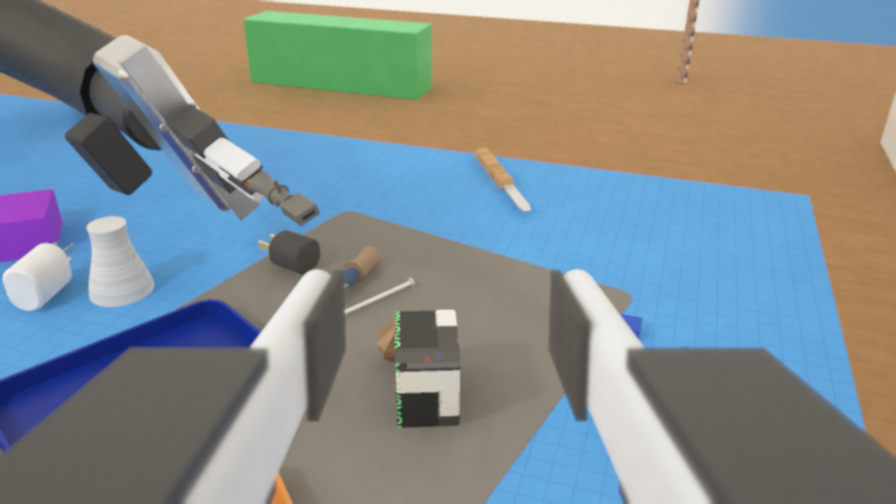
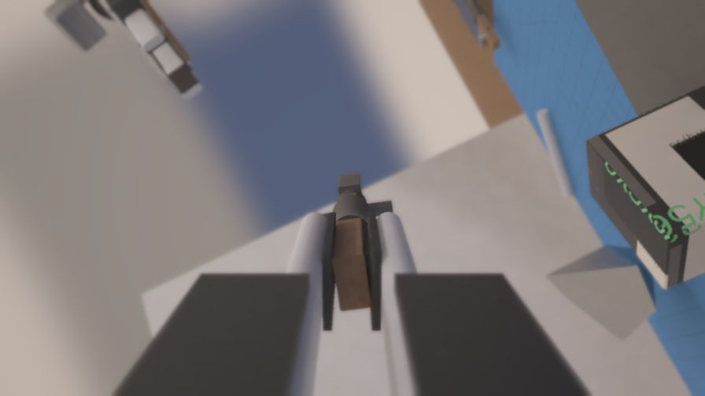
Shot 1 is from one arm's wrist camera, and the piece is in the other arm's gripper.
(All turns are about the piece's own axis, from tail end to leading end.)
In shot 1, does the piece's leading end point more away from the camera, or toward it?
Toward
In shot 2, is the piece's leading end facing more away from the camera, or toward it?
Away
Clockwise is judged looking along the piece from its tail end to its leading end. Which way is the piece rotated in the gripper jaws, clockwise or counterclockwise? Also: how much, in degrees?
Counterclockwise, 8°
